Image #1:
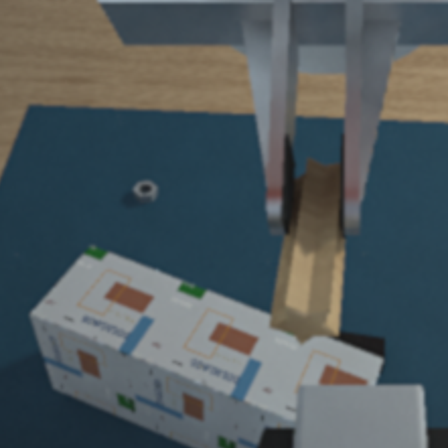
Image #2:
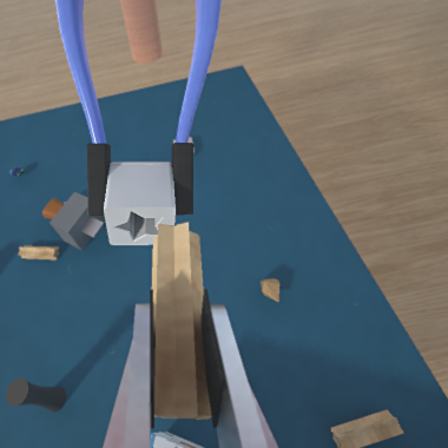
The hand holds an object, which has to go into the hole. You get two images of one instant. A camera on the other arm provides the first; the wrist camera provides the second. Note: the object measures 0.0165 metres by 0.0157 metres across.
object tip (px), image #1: (304, 327)
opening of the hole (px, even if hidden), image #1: (360, 407)
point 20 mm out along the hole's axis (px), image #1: (360, 330)
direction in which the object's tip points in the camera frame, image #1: [-0.04, 0.66, -0.75]
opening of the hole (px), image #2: (140, 227)
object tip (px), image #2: (175, 231)
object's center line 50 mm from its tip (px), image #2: (178, 410)
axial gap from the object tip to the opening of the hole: 12.7 mm
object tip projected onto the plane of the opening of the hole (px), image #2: (173, 203)
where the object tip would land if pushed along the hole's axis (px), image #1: (301, 380)

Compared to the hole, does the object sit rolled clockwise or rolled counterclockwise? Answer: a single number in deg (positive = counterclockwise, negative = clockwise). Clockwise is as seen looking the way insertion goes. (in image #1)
27

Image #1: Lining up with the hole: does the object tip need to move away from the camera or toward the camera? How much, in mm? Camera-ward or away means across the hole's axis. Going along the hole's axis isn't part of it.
away, 15.0 mm

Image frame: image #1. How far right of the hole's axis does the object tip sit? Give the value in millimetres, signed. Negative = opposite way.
-13.6

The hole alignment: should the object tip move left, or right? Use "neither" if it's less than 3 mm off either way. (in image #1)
right

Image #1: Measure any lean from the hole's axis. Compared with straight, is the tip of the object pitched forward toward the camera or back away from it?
The tip is pitched forward toward the camera.

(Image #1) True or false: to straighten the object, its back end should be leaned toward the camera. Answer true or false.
true

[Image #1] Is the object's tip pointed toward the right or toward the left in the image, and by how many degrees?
Toward the left, 2°

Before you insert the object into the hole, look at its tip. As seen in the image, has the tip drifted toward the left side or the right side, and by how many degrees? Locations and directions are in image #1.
The left side, 2 degrees
